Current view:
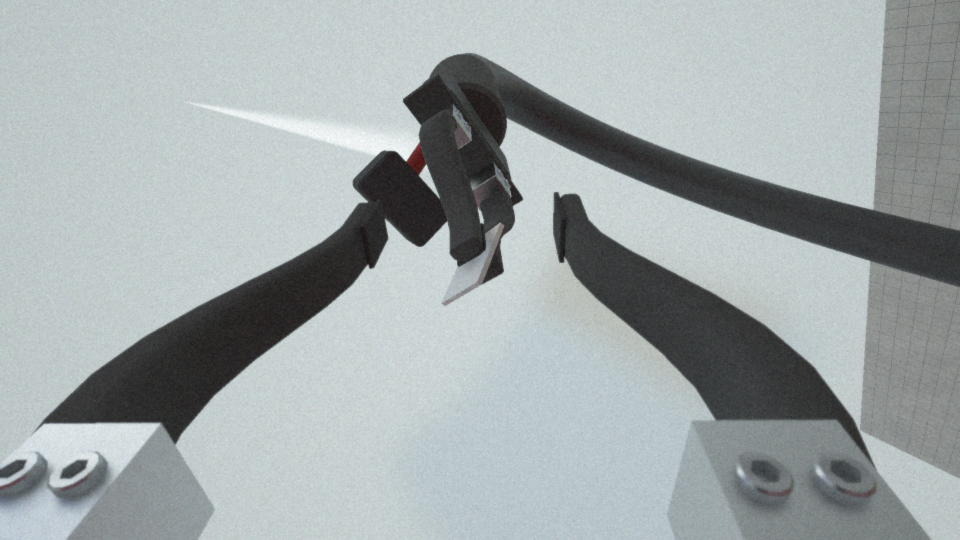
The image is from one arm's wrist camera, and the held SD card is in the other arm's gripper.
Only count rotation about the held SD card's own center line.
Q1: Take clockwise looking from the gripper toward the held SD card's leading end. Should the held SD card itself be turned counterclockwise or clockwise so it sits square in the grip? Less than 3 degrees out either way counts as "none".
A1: counterclockwise
